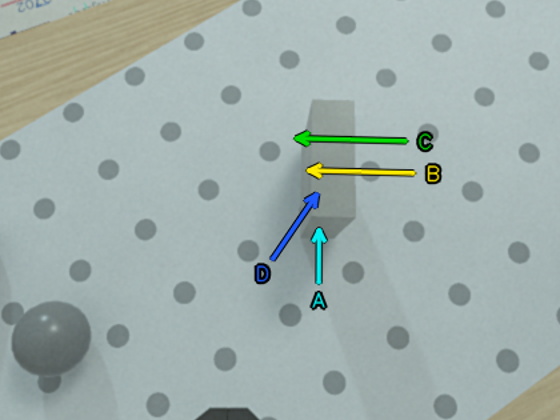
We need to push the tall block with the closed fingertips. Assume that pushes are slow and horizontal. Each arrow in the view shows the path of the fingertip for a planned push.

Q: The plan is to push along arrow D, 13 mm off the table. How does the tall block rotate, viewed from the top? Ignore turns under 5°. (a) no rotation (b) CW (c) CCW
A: c
